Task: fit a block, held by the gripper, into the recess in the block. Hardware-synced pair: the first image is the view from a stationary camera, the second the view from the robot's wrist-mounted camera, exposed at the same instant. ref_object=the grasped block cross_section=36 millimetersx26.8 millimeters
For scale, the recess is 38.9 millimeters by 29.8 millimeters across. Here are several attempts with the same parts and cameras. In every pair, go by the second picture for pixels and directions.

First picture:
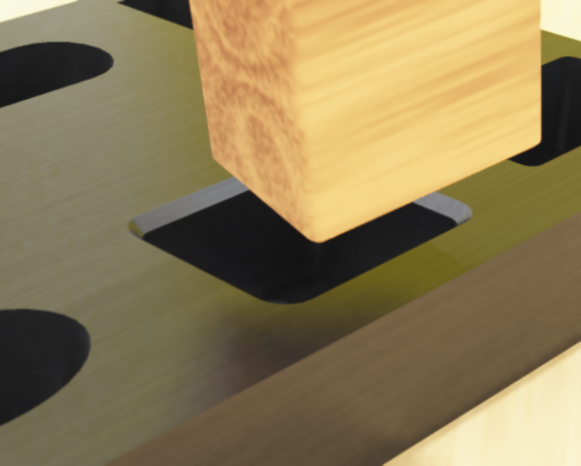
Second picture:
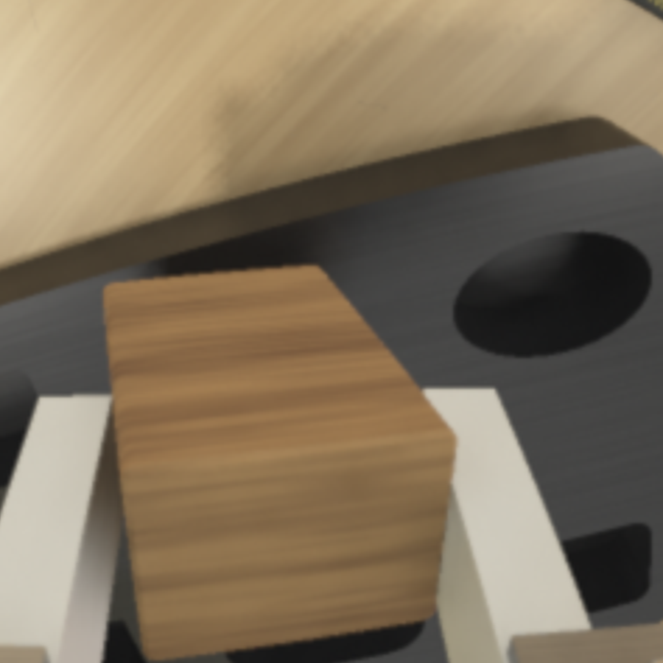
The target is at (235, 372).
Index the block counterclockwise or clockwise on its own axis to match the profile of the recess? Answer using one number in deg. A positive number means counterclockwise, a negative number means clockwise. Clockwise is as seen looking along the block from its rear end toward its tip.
14.9
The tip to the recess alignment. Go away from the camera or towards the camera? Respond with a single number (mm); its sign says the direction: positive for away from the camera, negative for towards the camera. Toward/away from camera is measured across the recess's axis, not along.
12.6
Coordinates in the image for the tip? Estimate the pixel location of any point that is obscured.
(216, 348)
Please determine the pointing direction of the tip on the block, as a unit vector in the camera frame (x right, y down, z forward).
[-0.17, -0.50, 0.85]

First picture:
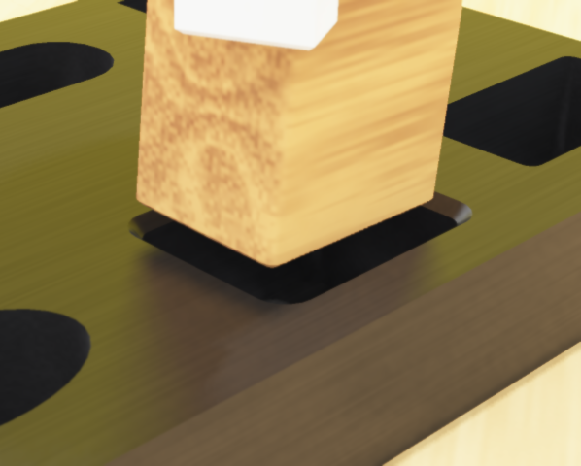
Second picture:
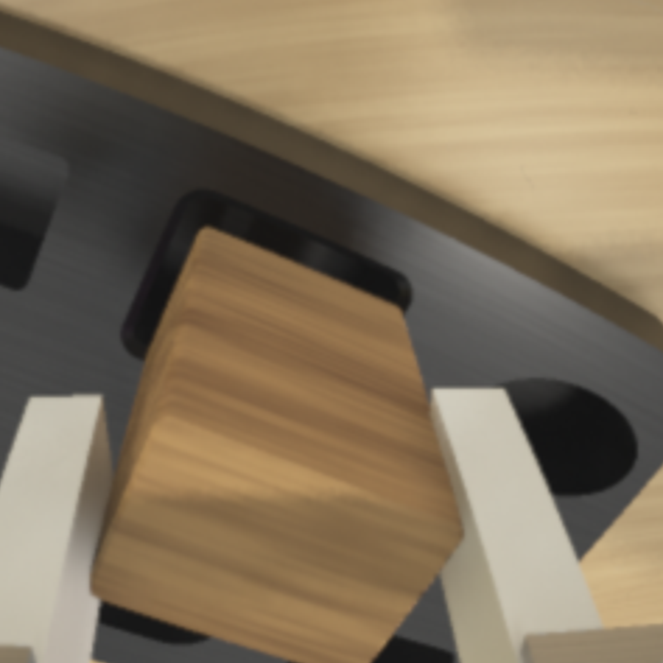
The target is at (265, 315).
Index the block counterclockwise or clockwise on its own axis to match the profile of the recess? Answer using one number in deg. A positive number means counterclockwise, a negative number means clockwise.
-1.5
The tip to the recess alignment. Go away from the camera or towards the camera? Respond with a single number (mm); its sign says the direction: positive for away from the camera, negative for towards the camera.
-2.1
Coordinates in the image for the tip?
(272, 334)
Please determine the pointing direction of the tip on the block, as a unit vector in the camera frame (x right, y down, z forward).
[0.04, -0.56, 0.83]

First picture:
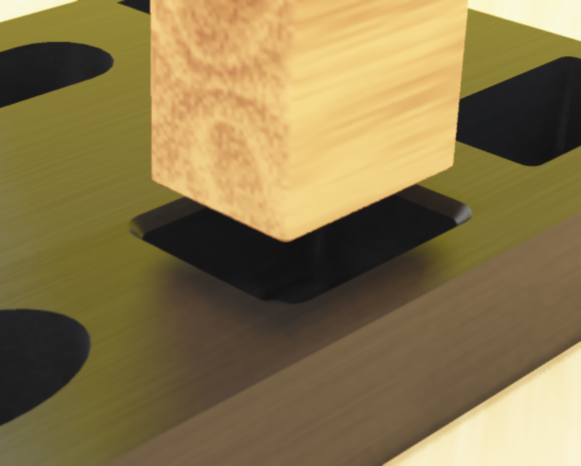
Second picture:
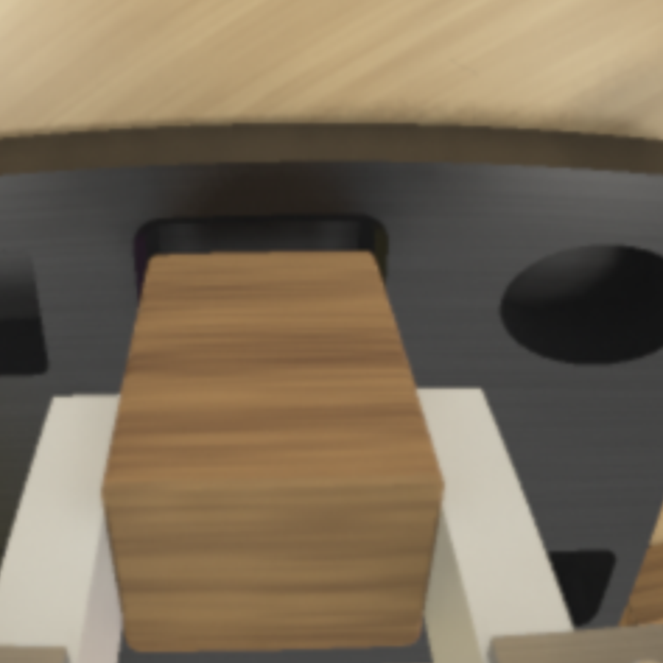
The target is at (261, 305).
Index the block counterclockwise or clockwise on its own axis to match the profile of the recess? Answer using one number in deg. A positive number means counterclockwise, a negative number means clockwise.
0.0
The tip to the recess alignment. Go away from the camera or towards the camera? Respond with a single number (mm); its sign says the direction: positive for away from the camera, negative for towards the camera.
0.0
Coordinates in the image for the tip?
(262, 325)
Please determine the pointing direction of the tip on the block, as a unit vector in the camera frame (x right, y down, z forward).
[0.00, -0.60, 0.80]

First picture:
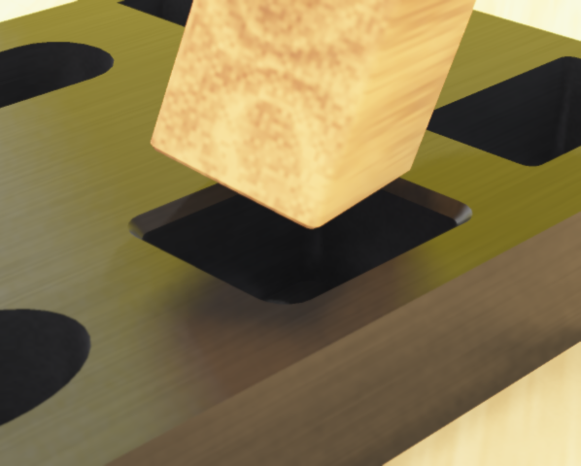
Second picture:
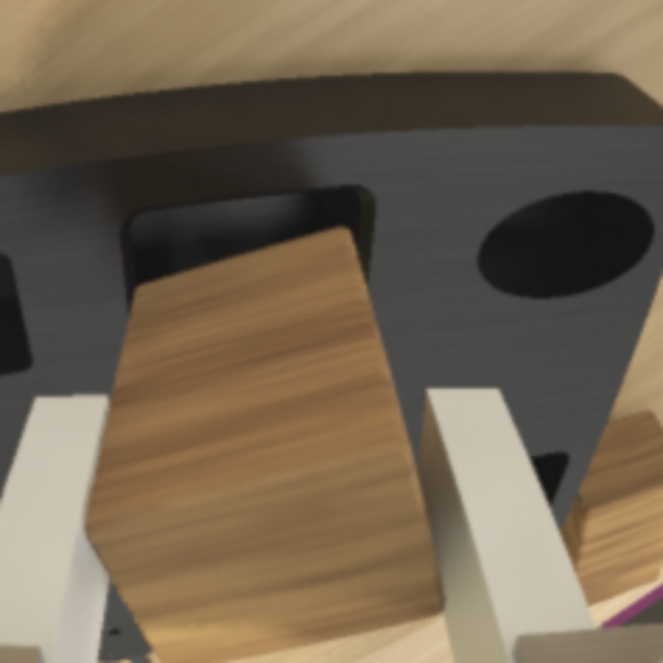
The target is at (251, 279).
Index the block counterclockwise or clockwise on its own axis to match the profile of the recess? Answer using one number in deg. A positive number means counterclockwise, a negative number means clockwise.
-16.3
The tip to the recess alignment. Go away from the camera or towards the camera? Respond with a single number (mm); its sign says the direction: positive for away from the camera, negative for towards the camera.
-3.5
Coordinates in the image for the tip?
(263, 325)
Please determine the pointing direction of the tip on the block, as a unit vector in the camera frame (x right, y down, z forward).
[0.00, -0.60, 0.80]

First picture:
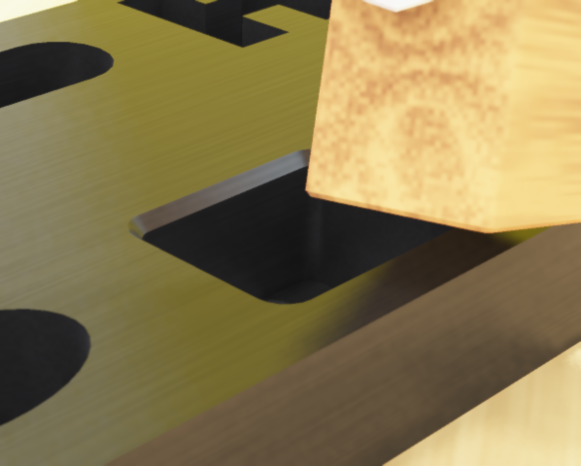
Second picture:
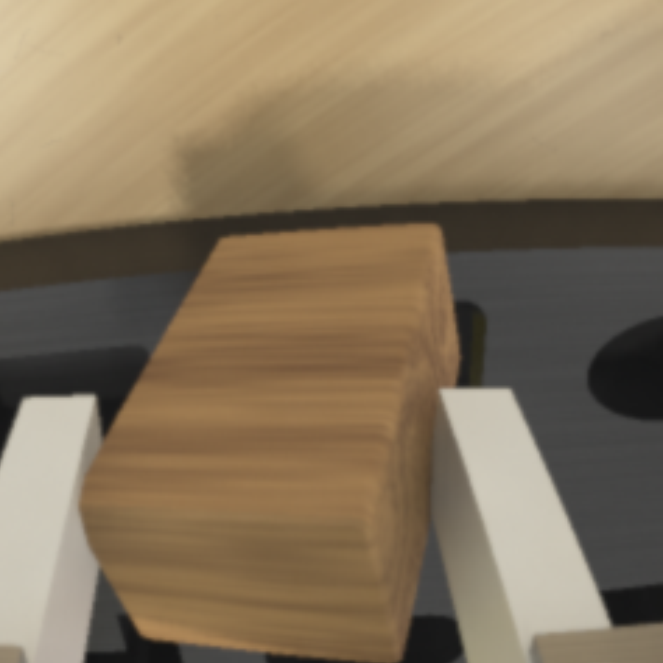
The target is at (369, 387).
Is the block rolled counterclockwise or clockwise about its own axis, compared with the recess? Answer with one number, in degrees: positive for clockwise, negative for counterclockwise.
-9.1
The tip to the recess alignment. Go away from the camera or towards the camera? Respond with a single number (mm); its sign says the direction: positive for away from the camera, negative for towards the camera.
23.2
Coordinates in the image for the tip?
(341, 298)
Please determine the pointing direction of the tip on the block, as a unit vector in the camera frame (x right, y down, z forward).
[0.29, -0.71, 0.65]
